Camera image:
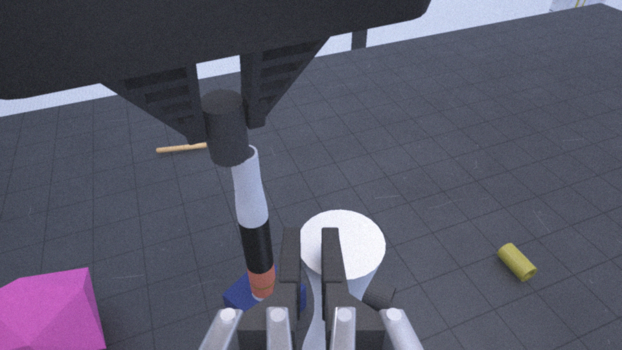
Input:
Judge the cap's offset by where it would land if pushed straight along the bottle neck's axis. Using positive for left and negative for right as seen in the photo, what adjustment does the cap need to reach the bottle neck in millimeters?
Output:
-5.8 mm

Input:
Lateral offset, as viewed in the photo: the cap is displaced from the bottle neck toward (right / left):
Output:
Left

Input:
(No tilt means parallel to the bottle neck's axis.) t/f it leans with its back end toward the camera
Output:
true

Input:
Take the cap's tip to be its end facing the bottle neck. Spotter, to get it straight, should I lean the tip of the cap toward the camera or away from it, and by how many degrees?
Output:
Toward the camera, 3°

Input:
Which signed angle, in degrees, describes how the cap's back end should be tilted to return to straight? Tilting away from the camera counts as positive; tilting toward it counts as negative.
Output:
+3°
